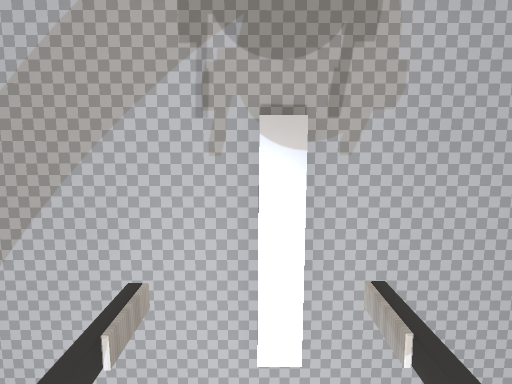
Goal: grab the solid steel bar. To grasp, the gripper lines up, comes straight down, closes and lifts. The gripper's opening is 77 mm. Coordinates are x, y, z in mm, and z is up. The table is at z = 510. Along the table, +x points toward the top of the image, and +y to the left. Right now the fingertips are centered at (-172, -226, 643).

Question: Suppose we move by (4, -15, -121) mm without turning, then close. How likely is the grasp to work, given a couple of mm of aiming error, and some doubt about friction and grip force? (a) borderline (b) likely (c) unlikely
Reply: a

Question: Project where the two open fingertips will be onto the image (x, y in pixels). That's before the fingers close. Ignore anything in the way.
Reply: (222, 215) and (332, 214)

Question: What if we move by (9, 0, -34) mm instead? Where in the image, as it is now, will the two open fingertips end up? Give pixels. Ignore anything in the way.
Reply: (171, 244) and (341, 243)

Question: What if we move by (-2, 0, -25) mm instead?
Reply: (167, 274) and (345, 272)
